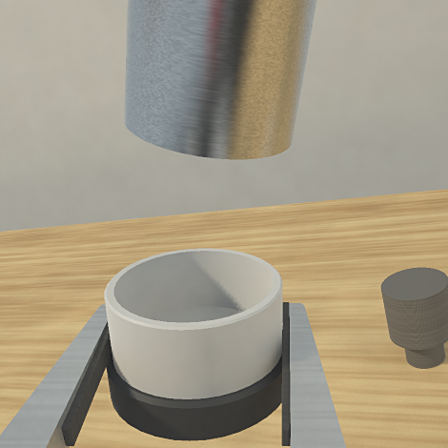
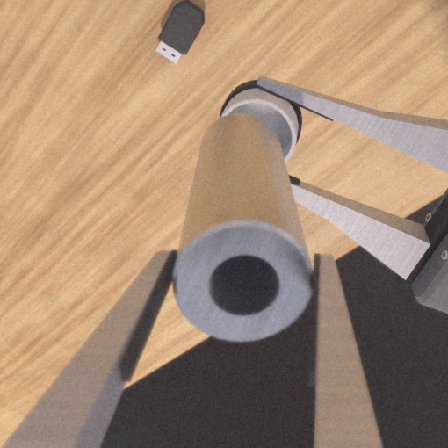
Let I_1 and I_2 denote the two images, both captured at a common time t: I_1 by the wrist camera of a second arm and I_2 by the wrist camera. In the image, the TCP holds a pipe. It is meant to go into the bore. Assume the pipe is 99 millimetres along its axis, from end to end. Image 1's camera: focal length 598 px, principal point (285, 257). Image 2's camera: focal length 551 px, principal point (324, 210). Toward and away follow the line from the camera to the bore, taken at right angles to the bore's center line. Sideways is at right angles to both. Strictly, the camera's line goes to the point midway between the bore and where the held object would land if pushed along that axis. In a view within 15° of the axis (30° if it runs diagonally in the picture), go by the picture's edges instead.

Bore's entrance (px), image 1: (194, 282)
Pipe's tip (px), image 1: (210, 127)
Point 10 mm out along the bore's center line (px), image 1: (191, 235)
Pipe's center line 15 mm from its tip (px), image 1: (218, 42)
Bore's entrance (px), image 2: (256, 137)
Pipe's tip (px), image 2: (241, 152)
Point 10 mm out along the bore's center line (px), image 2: (253, 146)
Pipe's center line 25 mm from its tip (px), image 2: (241, 174)
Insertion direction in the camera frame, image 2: [0.01, -0.49, 0.87]
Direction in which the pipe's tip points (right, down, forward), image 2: [-0.14, -0.39, 0.91]
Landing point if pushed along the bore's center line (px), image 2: (250, 125)
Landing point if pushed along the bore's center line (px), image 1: (217, 273)

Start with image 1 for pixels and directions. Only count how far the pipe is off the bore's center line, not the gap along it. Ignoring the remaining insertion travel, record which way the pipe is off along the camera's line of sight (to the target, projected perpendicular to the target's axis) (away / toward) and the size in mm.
Away, 3.6 mm

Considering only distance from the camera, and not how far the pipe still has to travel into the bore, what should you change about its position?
Move it closer to the camera

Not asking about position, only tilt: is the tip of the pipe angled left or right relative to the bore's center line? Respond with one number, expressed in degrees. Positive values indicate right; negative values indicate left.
-8

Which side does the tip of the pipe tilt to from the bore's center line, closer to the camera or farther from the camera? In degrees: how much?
7° farther
